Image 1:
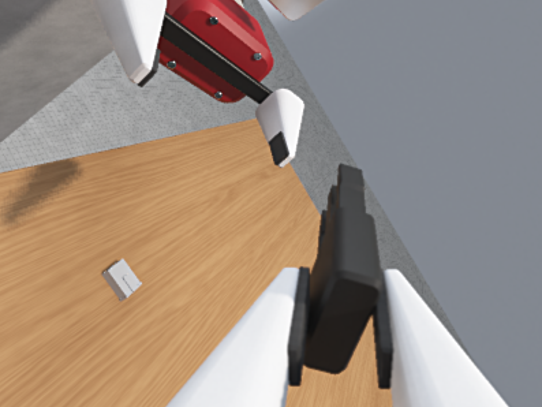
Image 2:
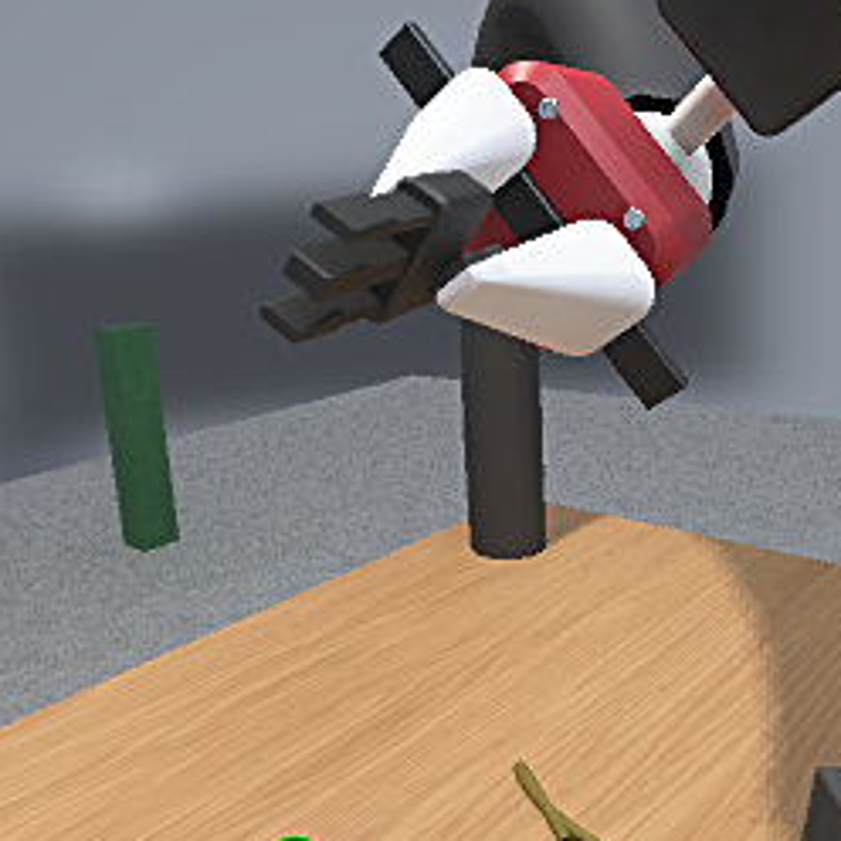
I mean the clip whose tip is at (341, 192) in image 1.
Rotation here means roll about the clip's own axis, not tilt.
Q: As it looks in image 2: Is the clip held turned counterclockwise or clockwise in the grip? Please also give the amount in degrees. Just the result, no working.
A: Counterclockwise, 18 deg
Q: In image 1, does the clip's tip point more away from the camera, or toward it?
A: Away
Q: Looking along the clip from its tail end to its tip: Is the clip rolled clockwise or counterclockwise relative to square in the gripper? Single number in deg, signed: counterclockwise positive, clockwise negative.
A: -18
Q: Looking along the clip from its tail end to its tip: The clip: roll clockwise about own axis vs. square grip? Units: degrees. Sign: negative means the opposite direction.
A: 18
